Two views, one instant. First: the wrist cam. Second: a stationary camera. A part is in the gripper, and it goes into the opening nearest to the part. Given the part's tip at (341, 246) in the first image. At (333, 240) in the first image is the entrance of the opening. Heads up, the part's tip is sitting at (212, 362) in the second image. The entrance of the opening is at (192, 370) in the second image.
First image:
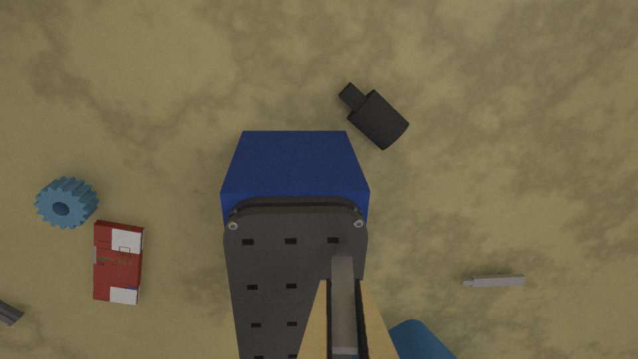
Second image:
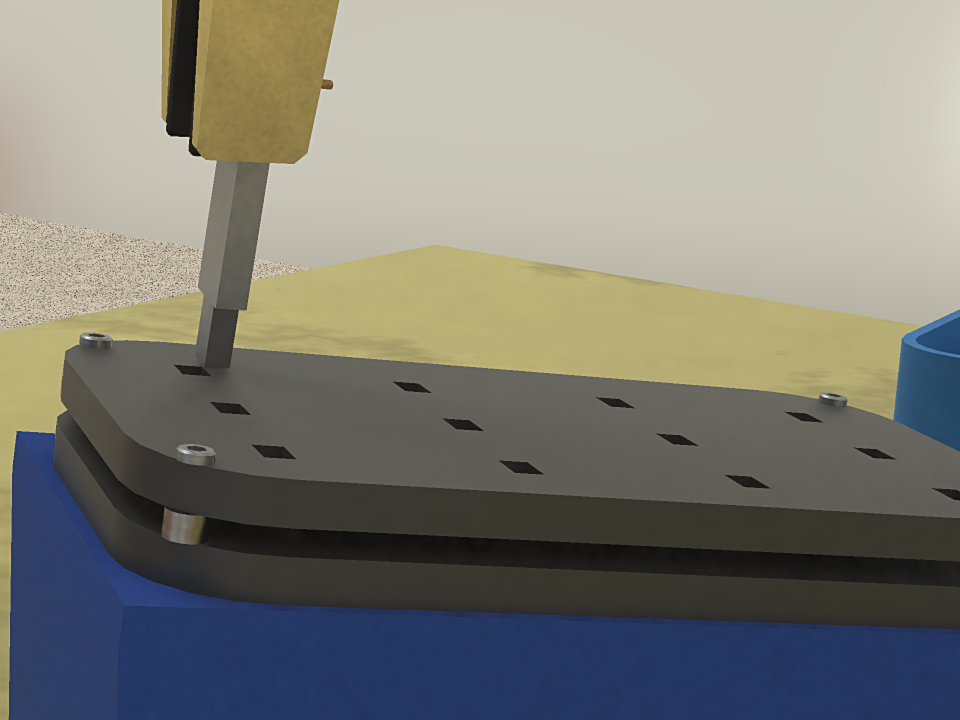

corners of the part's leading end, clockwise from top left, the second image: (194, 355), (219, 356), (229, 369), (204, 367)

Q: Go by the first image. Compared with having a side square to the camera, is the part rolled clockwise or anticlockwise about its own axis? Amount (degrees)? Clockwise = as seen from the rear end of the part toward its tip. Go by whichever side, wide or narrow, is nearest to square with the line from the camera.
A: Can't tell exactly from this view: somewhere between 19.0 deg clockwise and 11.0 deg anticlockwise. A closer look or another angle would help.
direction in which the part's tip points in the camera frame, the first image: [0.03, -0.52, 0.85]
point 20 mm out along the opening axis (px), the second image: (213, 212)
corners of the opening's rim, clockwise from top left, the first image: (327, 237), (338, 237), (338, 243), (327, 243)

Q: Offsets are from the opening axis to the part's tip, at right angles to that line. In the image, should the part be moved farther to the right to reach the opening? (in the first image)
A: No

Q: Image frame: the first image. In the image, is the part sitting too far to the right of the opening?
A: Yes

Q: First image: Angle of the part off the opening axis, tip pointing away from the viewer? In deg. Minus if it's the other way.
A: 1.5

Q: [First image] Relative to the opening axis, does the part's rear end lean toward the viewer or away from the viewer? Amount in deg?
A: toward, 1.5 deg
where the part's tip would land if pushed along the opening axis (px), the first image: (341, 245)
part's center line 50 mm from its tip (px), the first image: (344, 344)
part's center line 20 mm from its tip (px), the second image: (235, 209)
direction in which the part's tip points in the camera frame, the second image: [-0.18, 0.95, 0.27]

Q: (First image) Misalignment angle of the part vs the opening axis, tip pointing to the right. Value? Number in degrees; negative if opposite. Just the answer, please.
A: 5.5
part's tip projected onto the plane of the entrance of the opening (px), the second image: (211, 365)

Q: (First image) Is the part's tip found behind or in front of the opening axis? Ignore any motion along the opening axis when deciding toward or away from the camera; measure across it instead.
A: behind

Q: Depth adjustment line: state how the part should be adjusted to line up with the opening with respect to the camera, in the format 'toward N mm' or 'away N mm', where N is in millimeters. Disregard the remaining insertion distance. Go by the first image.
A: toward 4.1 mm

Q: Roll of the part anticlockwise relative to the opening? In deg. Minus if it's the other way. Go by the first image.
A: 1.8
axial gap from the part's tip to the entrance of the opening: 0.4 mm
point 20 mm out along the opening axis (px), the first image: (337, 272)
